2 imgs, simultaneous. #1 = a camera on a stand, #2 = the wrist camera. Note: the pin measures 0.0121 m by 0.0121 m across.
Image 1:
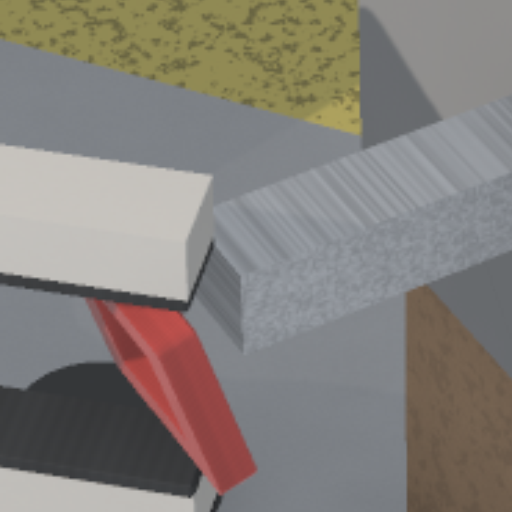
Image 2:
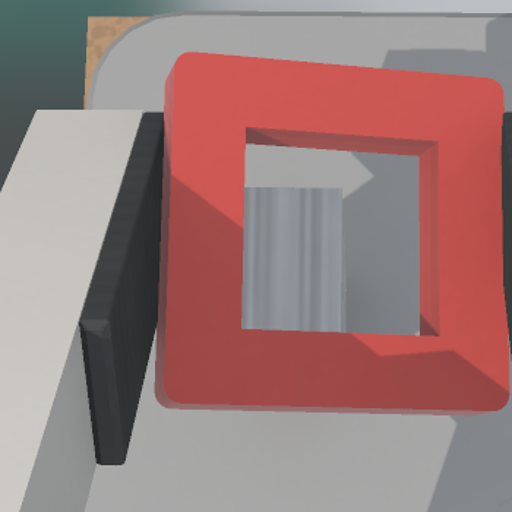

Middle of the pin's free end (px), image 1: (216, 285)
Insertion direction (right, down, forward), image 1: [0.87, -0.34, 0.36]
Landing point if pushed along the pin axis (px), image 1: (218, 318)
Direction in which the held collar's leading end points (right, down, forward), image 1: [0.83, -0.53, 0.18]
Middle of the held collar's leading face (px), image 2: (326, 243)
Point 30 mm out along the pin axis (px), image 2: (241, 178)
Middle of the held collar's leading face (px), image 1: (173, 336)
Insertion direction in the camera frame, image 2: [-0.02, 0.22, 0.97]

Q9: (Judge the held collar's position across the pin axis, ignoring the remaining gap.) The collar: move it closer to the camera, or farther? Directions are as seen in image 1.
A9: Closer

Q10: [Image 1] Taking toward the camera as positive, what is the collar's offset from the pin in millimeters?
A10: -3 mm
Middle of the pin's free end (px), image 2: (268, 258)

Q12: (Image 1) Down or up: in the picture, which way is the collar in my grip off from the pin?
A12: down

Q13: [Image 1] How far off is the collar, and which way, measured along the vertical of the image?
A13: 4 mm toward the bottom
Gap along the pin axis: 6 mm
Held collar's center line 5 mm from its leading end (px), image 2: (343, 232)
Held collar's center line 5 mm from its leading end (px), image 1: (136, 359)
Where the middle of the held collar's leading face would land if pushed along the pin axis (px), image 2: (328, 256)

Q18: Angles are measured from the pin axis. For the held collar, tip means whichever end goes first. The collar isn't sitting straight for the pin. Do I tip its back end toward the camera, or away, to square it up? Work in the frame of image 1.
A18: Toward

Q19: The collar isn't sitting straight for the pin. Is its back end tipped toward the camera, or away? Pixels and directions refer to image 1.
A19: Away
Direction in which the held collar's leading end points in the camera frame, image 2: [-0.29, 0.22, 0.93]

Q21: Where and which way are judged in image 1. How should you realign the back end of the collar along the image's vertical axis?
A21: Tilt it up

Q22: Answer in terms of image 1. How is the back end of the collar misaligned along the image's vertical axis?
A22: Tilted down
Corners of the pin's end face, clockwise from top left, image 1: (189, 215), (240, 275), (243, 355), (193, 294)
